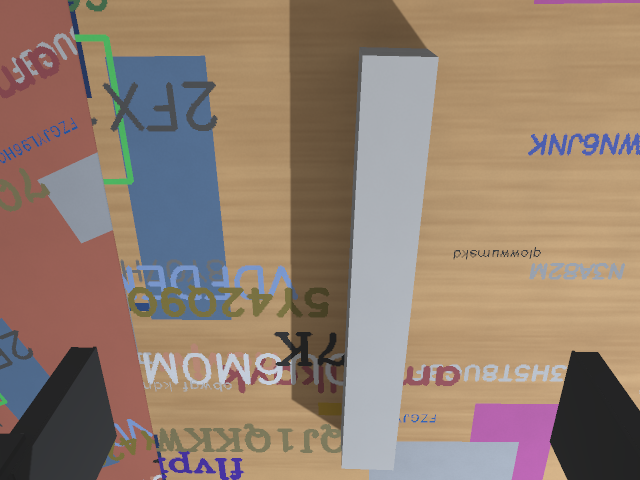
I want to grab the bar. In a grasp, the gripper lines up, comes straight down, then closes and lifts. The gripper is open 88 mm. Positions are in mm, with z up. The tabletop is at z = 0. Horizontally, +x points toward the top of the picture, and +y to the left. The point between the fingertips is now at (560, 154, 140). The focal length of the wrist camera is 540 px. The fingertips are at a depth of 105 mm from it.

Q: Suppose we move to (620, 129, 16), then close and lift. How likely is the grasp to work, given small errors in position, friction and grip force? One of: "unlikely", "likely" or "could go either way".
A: could go either way

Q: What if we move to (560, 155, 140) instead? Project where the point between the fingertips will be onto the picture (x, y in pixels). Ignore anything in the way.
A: (325, 395)

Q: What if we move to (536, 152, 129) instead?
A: (339, 443)

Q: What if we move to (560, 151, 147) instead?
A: (344, 425)

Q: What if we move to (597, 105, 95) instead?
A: (536, 149)
